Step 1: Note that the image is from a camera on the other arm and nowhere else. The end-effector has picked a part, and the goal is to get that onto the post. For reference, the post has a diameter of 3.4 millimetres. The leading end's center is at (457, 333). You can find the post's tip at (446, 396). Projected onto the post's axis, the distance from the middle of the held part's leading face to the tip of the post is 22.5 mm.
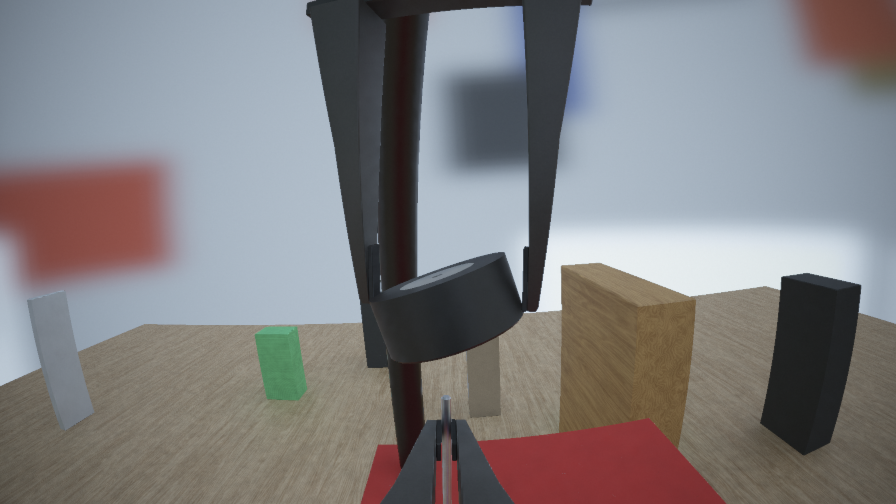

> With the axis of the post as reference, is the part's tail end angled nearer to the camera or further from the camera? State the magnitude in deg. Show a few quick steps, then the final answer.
Leading end at (457, 333)
10 mm back along its center line: (447, 305)
If it were straight, that would be at (457, 303)
The difference has a component of 0.3 px further from the camera
At about 0.71 px/mm, that's 0.3 / 0.71 = 0.4 mm
Its tail end leans asin(0.4 / 10) = 2° that way, so its leading end points nearer to the camera
Answer: further, 2°
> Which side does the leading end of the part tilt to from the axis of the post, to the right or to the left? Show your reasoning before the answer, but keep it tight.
Leading end at (457, 333)
10 mm back along its center line: (447, 305)
If it were straight, that would be at (457, 303)
The difference has a component of 10.2 px to the left
At about 3.13 px/mm, that's 10.2 / 3.13 = 3.3 mm
Its tail end leans asin(3.3 / 10) = 19° that way, so its leading end points to the right
Answer: right
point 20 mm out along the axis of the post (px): (445, 341)
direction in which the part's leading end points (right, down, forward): [0.33, 0.94, 0.05]
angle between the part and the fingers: 19°
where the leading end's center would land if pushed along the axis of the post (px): (457, 395)
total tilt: 19°
